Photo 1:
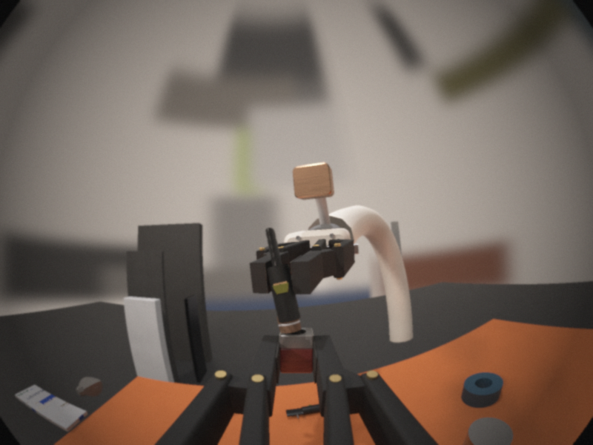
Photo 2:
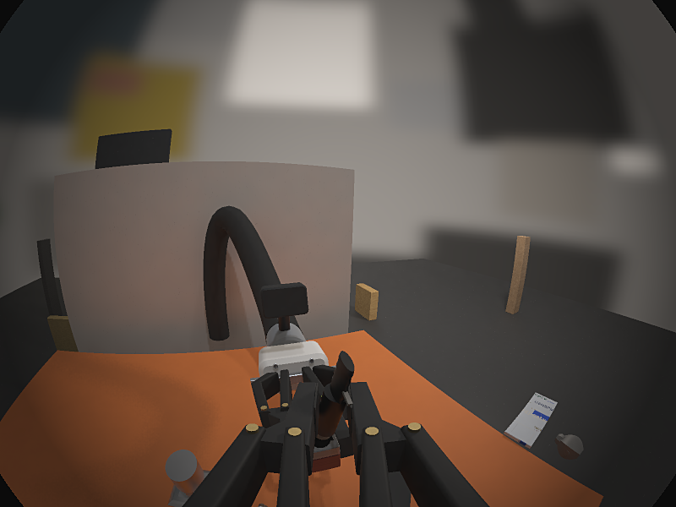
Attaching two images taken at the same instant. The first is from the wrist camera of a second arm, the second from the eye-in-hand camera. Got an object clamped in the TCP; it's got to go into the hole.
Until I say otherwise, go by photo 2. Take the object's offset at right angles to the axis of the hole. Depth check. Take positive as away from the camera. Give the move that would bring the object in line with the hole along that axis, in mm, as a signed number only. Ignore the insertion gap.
-4
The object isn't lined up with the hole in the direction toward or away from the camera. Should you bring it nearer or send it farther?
Nearer
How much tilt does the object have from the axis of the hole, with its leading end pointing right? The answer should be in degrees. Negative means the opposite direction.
-14.2
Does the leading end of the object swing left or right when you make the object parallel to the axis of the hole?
right
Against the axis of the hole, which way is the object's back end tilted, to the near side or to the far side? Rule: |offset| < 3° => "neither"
near side
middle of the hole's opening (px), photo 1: (296, 331)
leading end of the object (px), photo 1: (292, 330)
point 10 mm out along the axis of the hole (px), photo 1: (296, 314)
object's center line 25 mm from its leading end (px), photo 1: (282, 286)
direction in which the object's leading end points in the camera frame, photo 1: [0.23, 0.93, -0.29]
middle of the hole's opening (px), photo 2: (320, 440)
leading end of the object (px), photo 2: (322, 433)
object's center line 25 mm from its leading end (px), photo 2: (331, 407)
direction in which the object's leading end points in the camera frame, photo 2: [-0.22, 0.95, 0.23]
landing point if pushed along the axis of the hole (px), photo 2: (322, 435)
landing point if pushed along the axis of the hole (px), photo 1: (292, 333)
